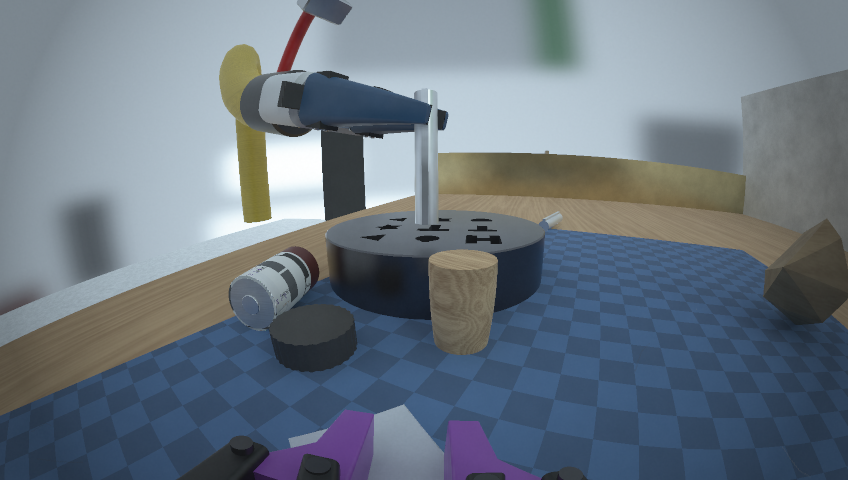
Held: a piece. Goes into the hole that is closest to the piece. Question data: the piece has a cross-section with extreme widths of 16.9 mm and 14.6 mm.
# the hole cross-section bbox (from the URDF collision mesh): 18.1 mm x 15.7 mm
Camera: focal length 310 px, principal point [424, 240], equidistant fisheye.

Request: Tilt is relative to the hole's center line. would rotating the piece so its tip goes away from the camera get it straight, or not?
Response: yes
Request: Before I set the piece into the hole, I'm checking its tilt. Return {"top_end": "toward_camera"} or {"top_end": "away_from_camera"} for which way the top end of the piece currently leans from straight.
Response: {"top_end": "away_from_camera"}
